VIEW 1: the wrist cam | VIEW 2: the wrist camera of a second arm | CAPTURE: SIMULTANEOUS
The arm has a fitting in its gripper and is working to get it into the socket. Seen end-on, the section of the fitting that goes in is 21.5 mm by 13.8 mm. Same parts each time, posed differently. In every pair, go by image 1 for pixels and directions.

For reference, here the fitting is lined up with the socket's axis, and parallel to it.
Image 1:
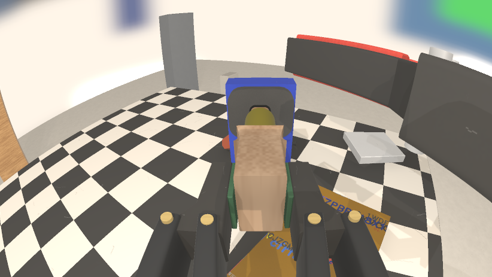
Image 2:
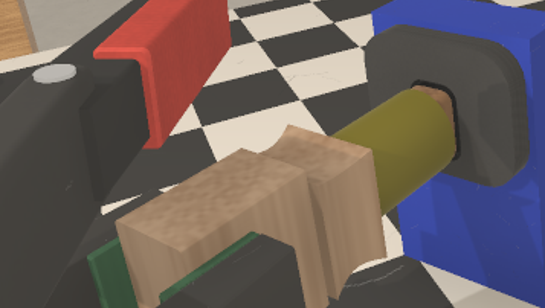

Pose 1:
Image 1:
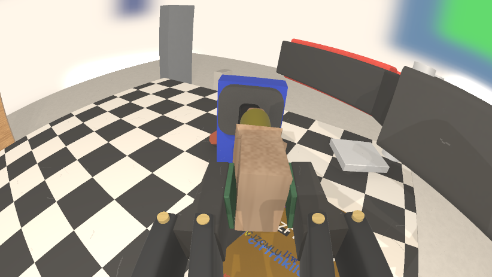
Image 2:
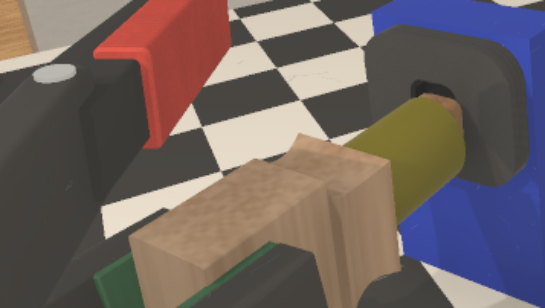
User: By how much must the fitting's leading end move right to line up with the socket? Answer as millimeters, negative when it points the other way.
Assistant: -4.8
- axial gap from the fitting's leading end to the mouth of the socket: 2.8 mm

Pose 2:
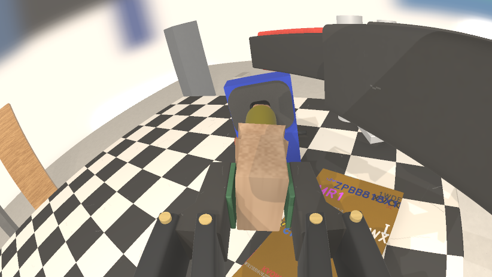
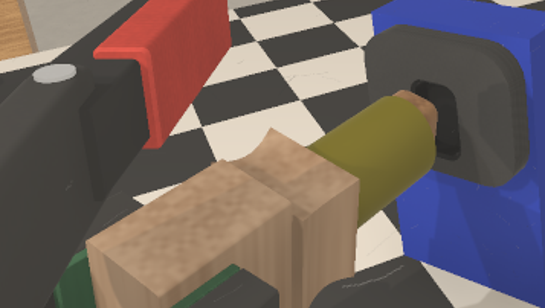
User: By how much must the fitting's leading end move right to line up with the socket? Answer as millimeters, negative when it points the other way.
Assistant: 0.3
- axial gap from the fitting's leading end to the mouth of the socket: 8.8 mm
